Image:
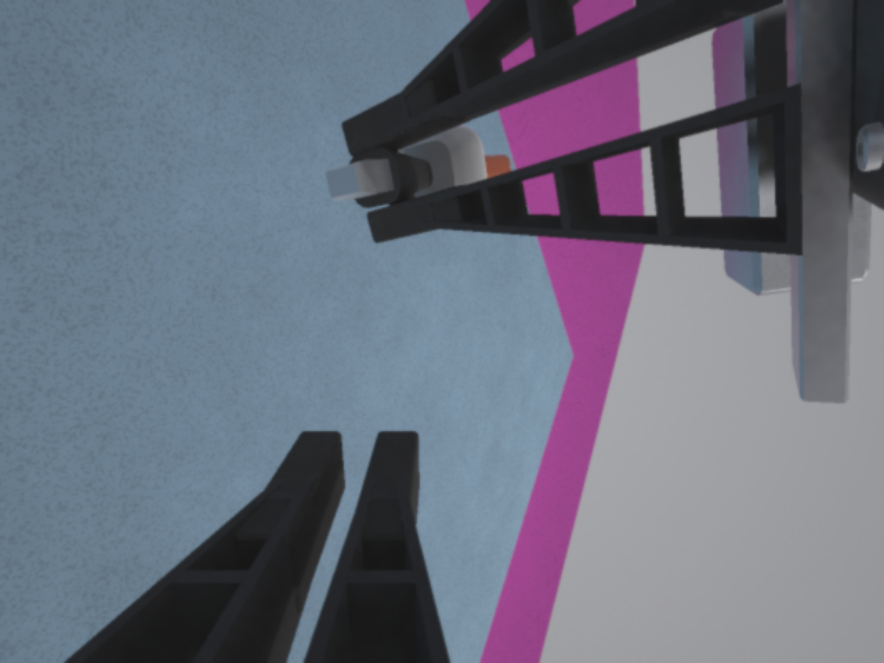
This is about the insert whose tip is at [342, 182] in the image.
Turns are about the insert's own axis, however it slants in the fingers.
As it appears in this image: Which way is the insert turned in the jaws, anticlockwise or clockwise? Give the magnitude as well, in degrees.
4 degrees clockwise
